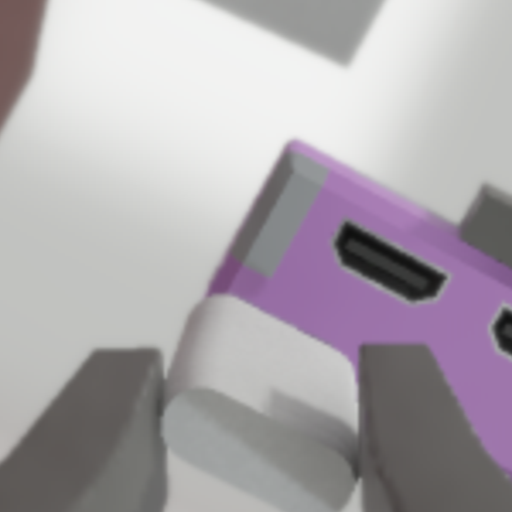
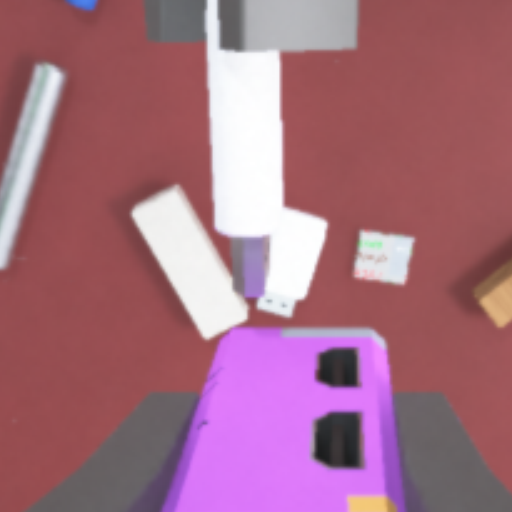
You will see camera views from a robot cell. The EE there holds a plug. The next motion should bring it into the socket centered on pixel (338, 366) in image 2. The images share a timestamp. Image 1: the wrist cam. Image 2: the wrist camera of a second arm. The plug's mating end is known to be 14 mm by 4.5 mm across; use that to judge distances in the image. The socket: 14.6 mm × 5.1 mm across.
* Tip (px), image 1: (272, 332)
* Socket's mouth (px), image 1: (387, 266)
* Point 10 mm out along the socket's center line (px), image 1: (391, 284)
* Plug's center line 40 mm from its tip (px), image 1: (258, 451)
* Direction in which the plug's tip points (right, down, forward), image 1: [0.01, -0.20, 0.98]
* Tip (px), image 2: (252, 282)
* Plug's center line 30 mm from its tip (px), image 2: (245, 62)
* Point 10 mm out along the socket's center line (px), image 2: (338, 296)
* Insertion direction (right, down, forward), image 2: [0.00, 0.94, 0.34]
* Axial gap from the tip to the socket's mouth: 9.2 mm
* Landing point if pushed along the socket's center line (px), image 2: (254, 343)
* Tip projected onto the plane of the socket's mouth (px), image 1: (275, 313)
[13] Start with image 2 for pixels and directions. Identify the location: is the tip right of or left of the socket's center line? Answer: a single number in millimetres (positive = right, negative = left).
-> -11.7
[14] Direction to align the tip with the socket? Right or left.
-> Right
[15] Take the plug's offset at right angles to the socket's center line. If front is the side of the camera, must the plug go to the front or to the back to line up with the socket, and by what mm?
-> To the front, 10.0 mm.
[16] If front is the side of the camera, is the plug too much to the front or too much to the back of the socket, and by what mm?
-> Too much to the back, 10.0 mm.
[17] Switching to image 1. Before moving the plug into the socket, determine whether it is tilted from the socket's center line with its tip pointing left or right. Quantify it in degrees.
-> 0°
